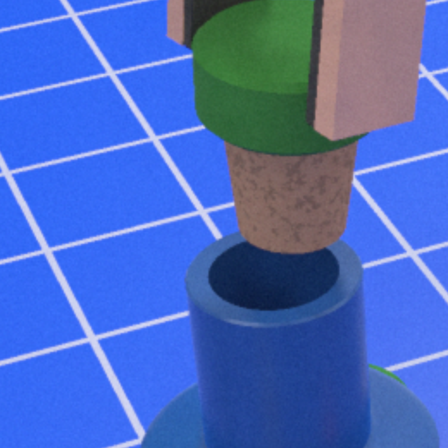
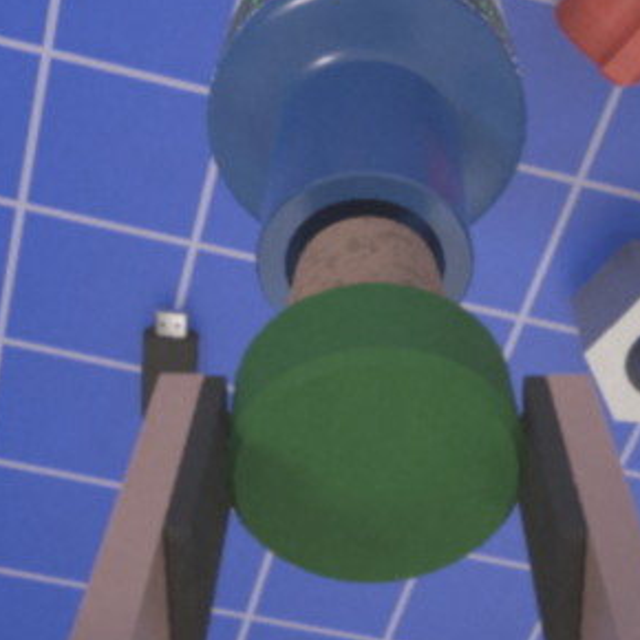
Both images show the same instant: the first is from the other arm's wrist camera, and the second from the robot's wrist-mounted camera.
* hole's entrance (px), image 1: [273, 272]
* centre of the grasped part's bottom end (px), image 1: [292, 222]
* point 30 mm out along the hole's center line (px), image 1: [258, 91]
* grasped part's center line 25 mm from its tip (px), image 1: [290, 69]
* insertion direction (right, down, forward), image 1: [0.02, 0.78, 0.62]
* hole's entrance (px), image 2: [364, 266]
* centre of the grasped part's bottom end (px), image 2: [366, 278]
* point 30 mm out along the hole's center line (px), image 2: [361, 461]
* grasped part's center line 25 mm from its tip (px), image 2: [374, 440]
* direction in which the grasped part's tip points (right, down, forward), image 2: [-0.04, -0.38, 0.92]
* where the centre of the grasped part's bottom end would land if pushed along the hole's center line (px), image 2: [366, 240]
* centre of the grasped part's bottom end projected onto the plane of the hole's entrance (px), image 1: [295, 263]
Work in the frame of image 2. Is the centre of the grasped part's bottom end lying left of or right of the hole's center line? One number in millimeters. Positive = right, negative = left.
0
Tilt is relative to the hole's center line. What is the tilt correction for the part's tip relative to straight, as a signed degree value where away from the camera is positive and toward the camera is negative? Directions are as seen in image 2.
-2°
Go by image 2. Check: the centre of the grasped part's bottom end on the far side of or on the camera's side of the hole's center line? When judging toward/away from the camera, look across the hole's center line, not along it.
camera's side
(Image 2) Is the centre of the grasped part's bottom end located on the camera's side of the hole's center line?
yes
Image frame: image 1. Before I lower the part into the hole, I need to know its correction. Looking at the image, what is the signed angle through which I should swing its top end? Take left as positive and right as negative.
3°
